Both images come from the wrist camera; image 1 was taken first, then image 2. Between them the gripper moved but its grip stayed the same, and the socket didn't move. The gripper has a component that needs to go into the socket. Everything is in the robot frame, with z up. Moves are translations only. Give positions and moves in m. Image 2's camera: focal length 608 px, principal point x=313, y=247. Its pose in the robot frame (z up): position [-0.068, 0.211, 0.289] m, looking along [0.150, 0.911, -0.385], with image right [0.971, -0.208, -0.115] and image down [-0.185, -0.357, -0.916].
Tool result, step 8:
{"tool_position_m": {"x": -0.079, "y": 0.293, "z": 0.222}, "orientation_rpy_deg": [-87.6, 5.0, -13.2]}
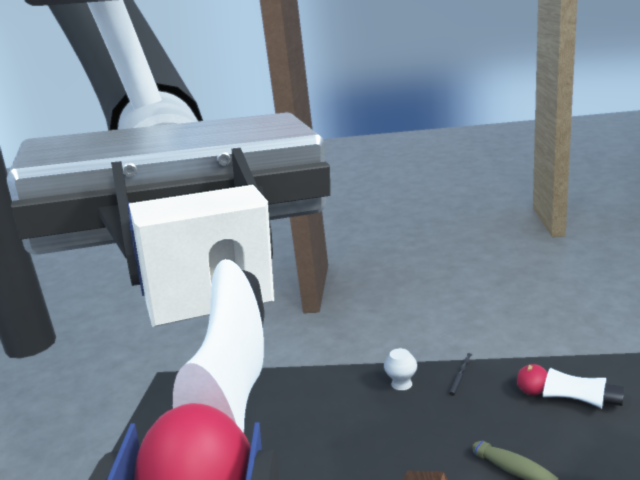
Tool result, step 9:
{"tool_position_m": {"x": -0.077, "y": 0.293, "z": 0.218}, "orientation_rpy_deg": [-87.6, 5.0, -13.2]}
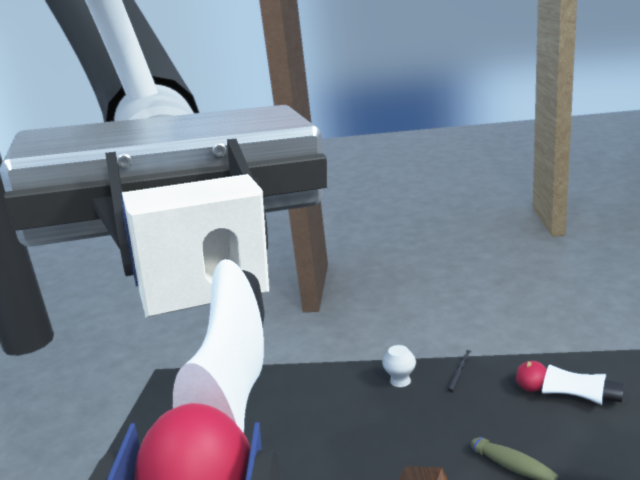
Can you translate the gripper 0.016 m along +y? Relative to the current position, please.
{"x": 0.000, "y": 0.016, "z": 0.000}

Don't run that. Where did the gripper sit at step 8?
{"x": -0.079, "y": 0.293, "z": 0.222}

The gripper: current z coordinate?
0.218
